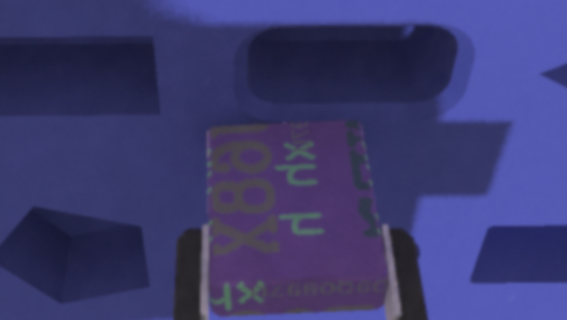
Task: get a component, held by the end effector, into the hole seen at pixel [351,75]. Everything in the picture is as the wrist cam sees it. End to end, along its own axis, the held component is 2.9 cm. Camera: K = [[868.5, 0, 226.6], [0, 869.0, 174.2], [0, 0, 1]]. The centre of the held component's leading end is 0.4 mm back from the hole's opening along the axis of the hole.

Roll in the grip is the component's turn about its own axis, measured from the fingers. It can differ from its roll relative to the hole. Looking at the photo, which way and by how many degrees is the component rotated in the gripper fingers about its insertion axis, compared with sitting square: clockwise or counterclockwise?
counterclockwise, 2°
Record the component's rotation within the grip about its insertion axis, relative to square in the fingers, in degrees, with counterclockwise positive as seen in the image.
+2°
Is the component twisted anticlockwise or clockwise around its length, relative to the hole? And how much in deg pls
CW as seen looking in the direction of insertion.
anticlockwise, 2°
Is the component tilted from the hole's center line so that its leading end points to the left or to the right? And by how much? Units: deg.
left, 1°
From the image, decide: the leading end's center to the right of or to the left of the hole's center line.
left
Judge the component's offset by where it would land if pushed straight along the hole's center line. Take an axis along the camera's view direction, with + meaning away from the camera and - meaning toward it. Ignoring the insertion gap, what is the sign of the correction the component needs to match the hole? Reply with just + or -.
-
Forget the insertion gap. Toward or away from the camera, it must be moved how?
Toward the camera
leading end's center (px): [283, 139]
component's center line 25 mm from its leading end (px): [296, 271]
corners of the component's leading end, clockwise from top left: [210, 126], [358, 119], [354, 151], [212, 158]
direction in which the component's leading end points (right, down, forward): [-0.03, -0.75, 0.66]
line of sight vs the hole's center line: 43°
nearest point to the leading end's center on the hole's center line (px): [352, 77]
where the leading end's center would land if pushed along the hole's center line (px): [283, 137]
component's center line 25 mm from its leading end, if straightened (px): [291, 271]
